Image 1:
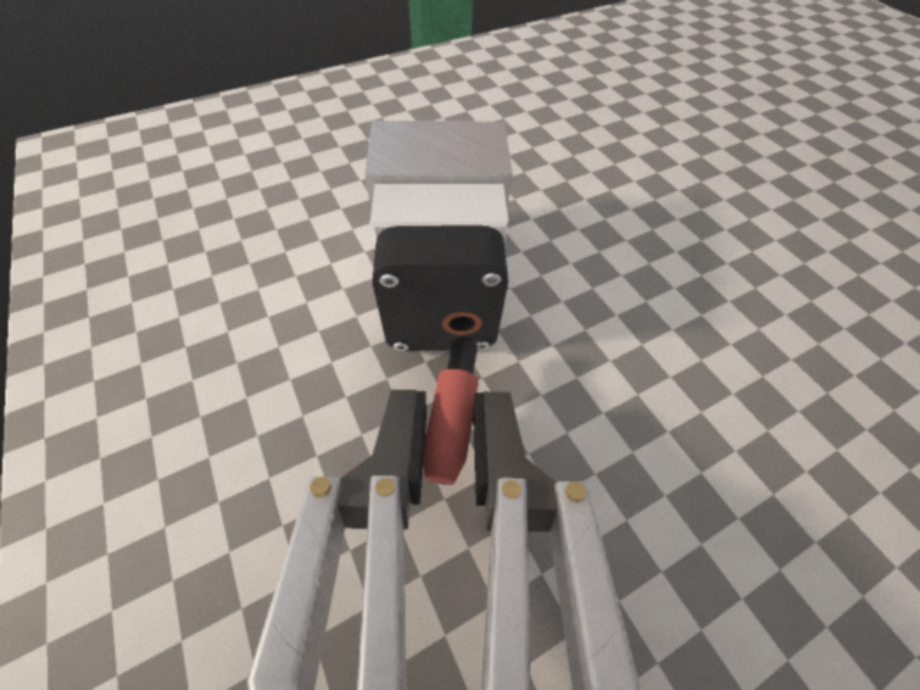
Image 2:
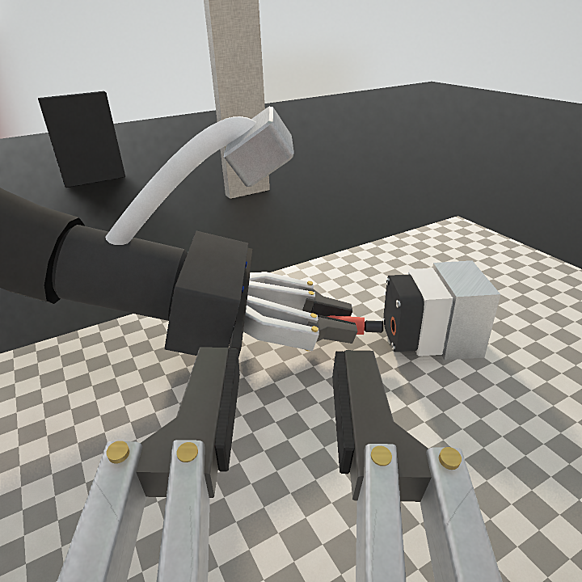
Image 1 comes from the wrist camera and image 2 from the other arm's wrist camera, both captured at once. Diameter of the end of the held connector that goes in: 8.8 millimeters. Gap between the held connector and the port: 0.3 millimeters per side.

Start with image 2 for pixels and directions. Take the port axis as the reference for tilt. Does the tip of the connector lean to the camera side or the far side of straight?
It leans to the camera side, by 9°.

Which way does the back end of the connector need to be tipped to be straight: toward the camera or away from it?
The back end needs to be tipped toward the camera.

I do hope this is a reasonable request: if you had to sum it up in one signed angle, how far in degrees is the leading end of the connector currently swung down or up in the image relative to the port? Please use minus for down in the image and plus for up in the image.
-7°

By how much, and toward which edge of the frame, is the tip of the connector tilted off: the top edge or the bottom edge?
7° toward the bottom edge

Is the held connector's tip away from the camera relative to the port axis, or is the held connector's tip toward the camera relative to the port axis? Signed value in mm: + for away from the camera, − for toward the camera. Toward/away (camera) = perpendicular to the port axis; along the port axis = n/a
-1

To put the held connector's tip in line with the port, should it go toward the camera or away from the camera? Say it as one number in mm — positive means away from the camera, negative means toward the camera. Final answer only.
1
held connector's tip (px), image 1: (465, 342)
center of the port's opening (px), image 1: (462, 324)
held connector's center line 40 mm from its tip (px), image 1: (443, 459)
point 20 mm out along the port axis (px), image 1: (464, 375)
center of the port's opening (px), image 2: (393, 325)
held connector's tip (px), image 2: (383, 327)
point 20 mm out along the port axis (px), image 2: (366, 327)
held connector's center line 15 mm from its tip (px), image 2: (362, 325)
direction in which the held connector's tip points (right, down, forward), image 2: [0.99, 0.04, -0.14]
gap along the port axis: 8 mm
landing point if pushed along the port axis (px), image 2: (393, 326)
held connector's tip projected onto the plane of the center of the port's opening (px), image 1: (464, 323)
